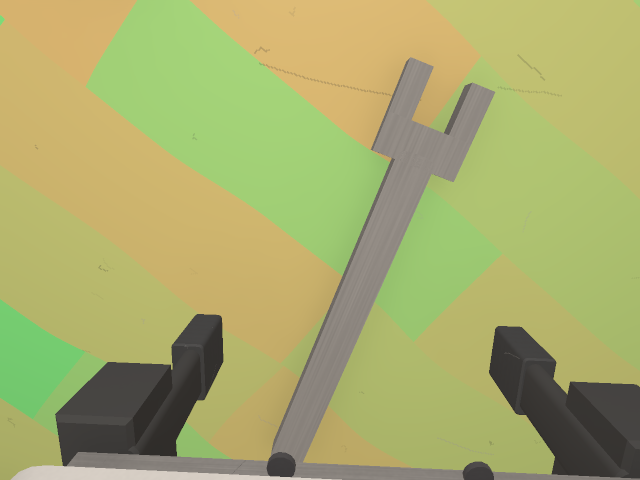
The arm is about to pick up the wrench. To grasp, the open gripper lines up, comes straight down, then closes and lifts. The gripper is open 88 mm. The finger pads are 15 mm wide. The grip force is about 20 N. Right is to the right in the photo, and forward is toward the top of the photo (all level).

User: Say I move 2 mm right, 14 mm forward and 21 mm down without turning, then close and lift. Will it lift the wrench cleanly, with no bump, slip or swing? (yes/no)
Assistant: no

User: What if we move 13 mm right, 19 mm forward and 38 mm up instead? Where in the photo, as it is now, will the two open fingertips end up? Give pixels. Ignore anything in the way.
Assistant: (233, 343) and (622, 359)

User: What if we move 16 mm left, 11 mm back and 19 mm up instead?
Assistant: (154, 404) and (456, 418)

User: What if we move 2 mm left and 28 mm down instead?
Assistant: (235, 306) and (458, 314)

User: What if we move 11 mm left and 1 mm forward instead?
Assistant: (190, 335) and (458, 346)

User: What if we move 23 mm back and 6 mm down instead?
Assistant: (231, 390) and (478, 401)

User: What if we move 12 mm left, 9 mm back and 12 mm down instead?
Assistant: (200, 346) and (443, 356)
